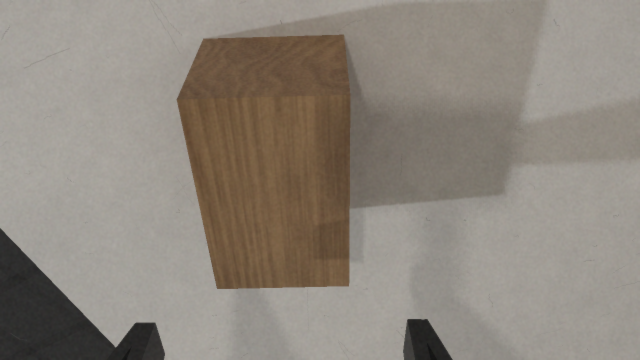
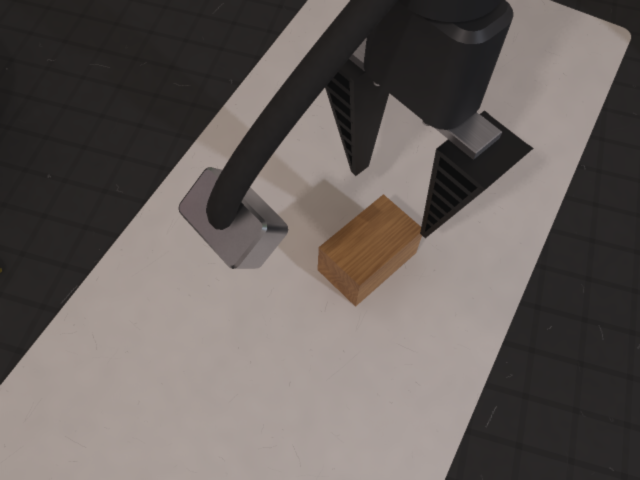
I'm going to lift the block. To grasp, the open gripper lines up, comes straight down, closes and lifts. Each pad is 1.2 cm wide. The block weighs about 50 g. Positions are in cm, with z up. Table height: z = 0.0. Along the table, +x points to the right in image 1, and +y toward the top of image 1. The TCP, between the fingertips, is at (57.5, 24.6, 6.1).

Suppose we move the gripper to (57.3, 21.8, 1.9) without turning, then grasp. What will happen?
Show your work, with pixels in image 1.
Open fingertips: (201, 285) and (376, 283)
Their height above the table: 1.9 cm
Way in: clear.
Between the pads: nothing. They close 0.9 cm to the side of it.
Answer: The fingers miss it, and close on air.

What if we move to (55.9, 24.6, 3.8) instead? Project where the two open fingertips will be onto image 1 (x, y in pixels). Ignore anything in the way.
(121, 267) and (334, 264)

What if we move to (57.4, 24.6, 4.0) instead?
(177, 272) and (393, 269)
